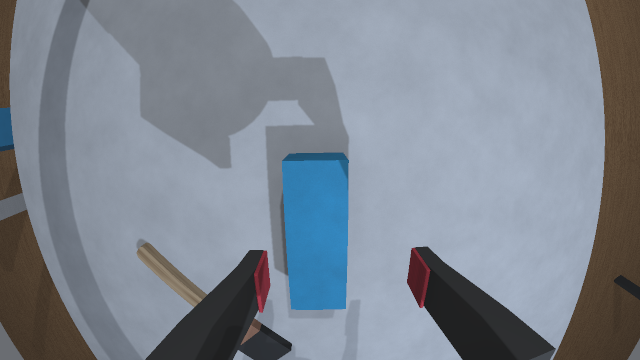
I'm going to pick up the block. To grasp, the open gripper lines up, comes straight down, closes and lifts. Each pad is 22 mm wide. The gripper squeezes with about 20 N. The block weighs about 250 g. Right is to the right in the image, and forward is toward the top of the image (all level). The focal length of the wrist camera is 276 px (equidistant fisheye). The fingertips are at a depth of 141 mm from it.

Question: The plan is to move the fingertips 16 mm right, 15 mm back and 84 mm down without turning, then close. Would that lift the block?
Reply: No.
